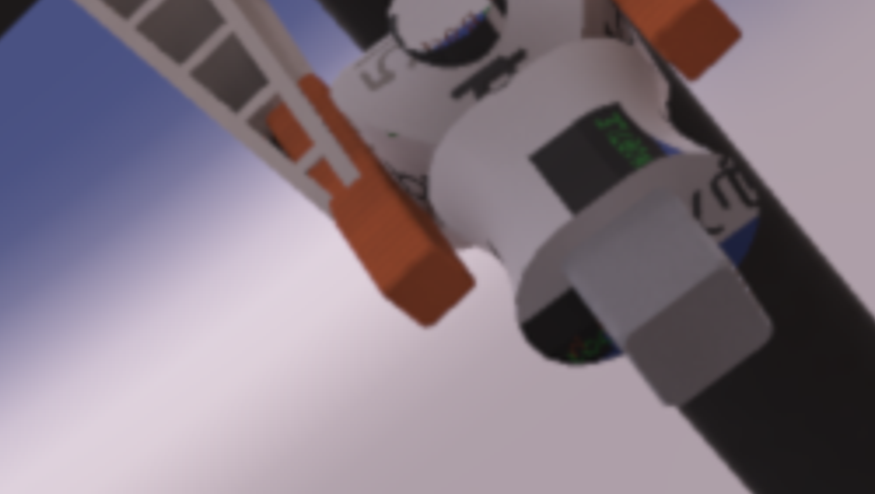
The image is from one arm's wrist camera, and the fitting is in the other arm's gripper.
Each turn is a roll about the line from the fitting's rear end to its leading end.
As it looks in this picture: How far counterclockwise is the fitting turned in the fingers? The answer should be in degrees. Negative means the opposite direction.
-9
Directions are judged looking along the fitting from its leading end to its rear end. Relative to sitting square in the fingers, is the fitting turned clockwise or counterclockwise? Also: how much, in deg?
Clockwise, 9 deg
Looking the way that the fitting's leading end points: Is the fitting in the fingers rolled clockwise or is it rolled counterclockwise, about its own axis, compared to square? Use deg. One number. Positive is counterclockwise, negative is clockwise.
9
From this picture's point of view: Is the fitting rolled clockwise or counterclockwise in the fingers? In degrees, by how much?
Clockwise, 9 deg
